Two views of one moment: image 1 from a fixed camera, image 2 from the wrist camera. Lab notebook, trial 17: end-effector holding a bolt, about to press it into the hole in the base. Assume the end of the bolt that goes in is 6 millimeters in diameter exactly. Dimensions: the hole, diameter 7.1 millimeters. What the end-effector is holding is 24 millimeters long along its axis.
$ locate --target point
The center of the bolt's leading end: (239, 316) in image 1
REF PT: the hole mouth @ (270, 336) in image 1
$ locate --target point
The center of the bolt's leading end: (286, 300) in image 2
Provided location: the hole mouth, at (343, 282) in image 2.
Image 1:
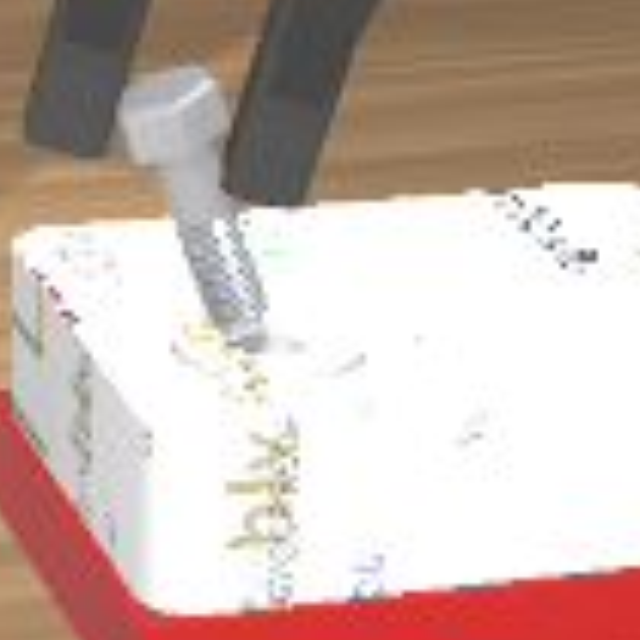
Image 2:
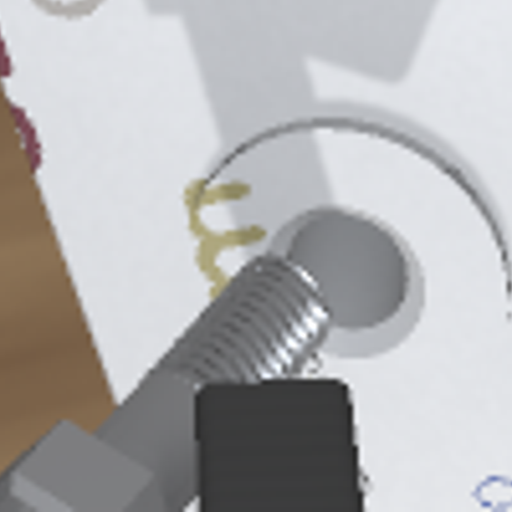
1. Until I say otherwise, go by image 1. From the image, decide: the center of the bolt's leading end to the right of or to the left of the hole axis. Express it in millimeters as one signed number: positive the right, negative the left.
-3

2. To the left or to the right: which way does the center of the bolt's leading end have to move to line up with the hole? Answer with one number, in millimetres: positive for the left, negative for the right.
-3

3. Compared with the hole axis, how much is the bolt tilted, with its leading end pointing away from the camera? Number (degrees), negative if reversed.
5

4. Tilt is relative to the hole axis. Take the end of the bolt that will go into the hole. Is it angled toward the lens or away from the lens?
Away from the lens

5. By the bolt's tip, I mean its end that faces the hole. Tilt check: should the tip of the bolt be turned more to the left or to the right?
left
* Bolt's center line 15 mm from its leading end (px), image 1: (189, 174)
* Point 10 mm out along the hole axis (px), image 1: (273, 235)
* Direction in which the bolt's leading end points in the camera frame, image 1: [0.30, 0.83, 0.47]
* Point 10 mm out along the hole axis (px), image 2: (314, 390)
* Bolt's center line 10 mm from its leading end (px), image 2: (193, 408)
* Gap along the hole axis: 2 mm
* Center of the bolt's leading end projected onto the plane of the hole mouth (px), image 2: (293, 280)
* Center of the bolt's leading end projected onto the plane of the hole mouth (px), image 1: (238, 336)

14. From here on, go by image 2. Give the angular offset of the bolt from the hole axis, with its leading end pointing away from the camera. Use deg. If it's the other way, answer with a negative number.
-10

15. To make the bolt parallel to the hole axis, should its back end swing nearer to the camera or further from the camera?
Nearer
